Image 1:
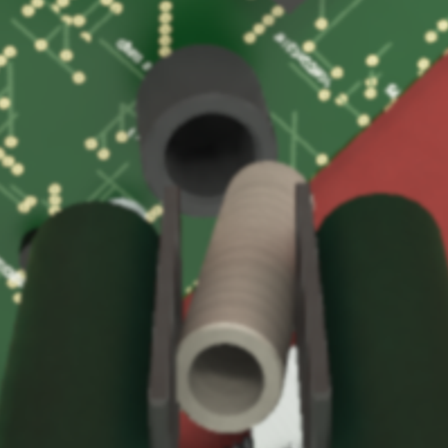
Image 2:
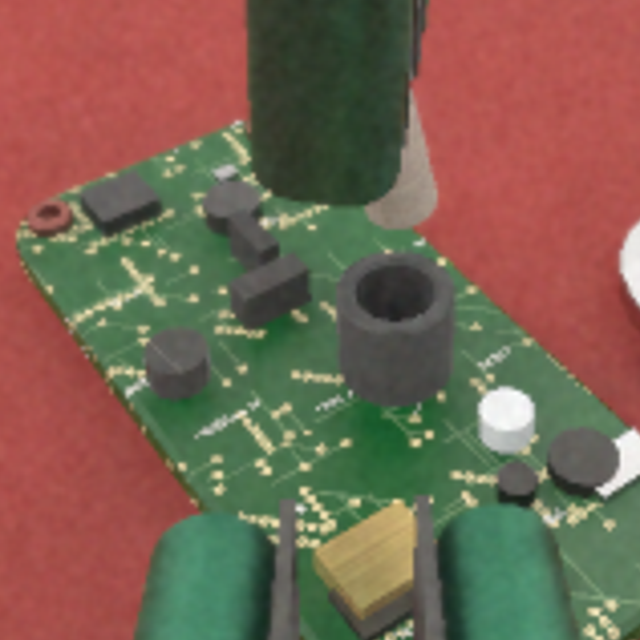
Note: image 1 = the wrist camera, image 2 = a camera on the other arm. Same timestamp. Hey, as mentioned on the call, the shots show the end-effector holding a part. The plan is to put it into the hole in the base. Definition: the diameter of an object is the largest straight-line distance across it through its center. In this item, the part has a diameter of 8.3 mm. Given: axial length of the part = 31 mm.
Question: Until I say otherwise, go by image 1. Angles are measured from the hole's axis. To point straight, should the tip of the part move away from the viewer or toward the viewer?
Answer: toward
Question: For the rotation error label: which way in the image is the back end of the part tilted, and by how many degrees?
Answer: Left, 12°
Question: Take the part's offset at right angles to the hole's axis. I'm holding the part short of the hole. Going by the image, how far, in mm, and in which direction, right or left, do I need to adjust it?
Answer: 4 mm, left
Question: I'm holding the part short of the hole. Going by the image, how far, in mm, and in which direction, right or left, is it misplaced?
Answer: 4 mm, right
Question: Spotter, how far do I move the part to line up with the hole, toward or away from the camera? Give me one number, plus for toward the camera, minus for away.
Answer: +1 mm
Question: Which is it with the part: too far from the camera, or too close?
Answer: Too far from the camera, 1 mm.
